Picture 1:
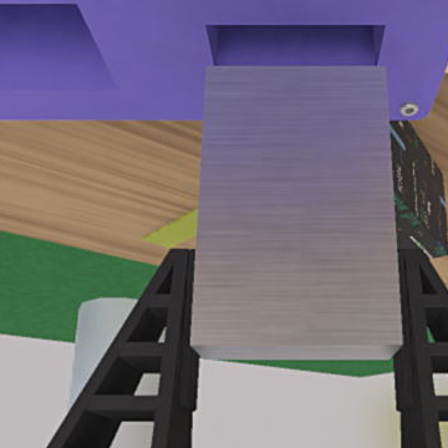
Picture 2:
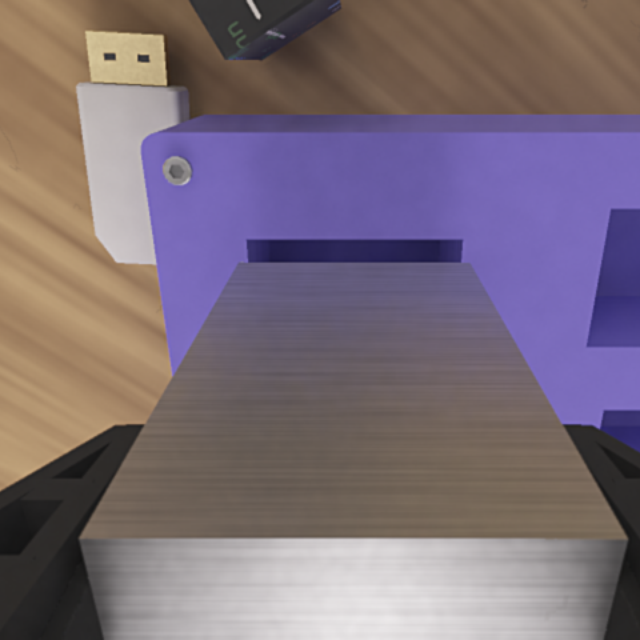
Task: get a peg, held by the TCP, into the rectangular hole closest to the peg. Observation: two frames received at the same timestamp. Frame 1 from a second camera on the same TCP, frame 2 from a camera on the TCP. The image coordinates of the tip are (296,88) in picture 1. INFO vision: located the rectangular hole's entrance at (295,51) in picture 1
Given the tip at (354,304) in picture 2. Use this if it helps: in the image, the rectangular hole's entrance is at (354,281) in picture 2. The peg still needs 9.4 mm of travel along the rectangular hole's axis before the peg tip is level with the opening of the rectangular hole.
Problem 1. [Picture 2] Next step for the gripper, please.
It's lined up and straight, so slide it straight in.
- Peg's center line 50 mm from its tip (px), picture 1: (296,331)
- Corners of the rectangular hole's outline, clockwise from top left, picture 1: (205,24), (385,24), (375,75), (215,75)
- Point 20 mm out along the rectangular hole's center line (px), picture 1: (295,135)
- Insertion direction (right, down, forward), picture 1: [0.00, -0.96, 0.29]
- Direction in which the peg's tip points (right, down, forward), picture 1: [0.00, -0.96, 0.29]
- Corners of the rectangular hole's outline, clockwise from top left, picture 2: (246,239), (463,239), (456,321), (252,321)
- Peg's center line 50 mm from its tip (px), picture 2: (353,570)
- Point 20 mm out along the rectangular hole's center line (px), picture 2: (354,333)
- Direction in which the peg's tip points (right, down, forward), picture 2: [0.00, -0.40, 0.92]
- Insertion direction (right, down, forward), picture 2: [0.00, -0.40, 0.92]
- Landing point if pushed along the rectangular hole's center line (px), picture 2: (354,282)
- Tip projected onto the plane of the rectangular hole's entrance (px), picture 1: (296,50)
